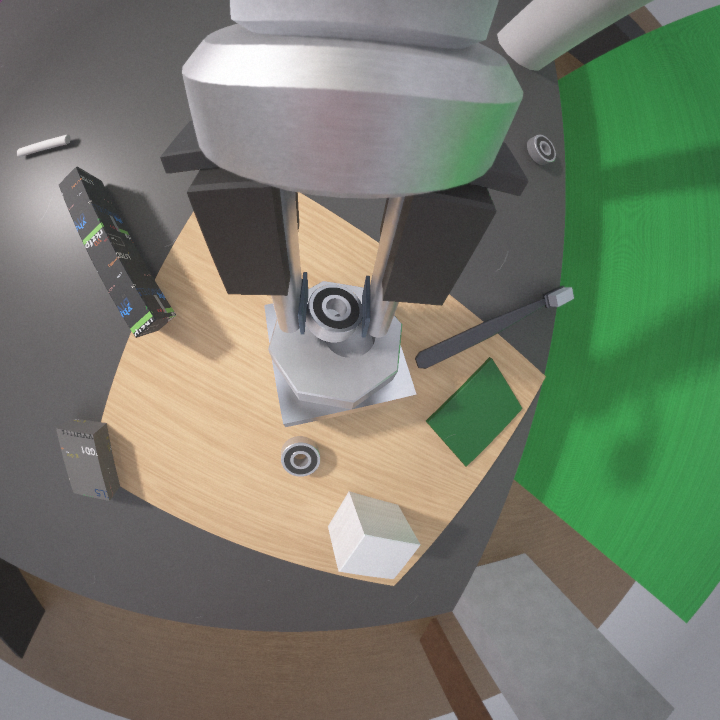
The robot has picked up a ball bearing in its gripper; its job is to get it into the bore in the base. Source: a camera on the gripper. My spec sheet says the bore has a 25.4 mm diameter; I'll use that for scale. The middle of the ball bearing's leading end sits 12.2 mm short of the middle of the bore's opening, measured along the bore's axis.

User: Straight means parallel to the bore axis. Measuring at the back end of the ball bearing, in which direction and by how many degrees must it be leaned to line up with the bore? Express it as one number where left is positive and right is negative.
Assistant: +12°

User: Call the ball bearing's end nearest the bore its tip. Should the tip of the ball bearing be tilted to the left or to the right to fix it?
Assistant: The tip should be tilted to the right.

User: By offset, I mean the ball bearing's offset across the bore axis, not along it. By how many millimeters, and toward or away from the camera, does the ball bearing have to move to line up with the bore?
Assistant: 0.9 mm toward the camera.
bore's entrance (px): (349, 333)
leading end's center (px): (331, 318)
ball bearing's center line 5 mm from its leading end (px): (334, 312)
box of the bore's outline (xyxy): [323, 311, 375, 357]
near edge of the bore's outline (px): (347, 357)
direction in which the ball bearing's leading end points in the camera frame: [-0.31, 0.36, 0.88]
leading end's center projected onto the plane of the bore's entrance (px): (330, 330)
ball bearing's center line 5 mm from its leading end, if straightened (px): (331, 312)
